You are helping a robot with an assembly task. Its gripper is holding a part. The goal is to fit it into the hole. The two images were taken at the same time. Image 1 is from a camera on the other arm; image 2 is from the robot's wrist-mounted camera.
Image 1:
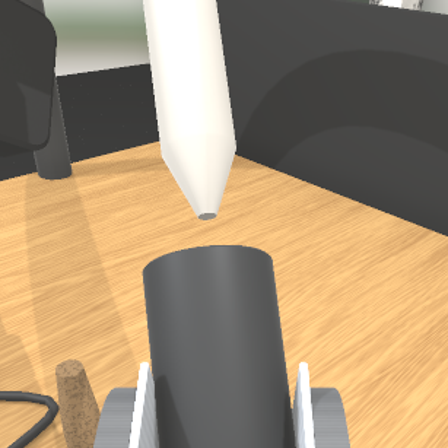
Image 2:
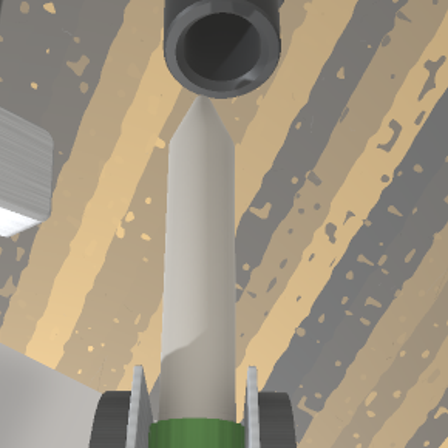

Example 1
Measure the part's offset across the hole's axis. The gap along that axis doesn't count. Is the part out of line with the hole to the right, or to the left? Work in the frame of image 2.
left
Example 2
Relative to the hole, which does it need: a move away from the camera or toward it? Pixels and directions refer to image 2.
toward
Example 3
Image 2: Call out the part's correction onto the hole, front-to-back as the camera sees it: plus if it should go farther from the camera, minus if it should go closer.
-4 mm
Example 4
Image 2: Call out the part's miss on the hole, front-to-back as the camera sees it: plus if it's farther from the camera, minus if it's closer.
+4 mm
